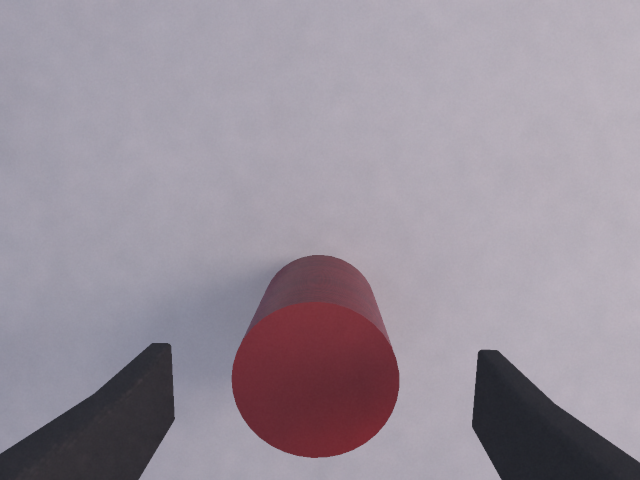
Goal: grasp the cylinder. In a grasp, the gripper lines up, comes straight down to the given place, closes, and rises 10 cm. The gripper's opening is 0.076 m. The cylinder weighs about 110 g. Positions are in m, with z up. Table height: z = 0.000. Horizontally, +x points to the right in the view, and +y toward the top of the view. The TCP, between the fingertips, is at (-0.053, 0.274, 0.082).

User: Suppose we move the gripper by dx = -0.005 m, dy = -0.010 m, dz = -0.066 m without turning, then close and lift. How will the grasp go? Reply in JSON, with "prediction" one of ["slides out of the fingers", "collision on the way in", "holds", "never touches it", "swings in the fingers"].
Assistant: {"prediction": "holds"}
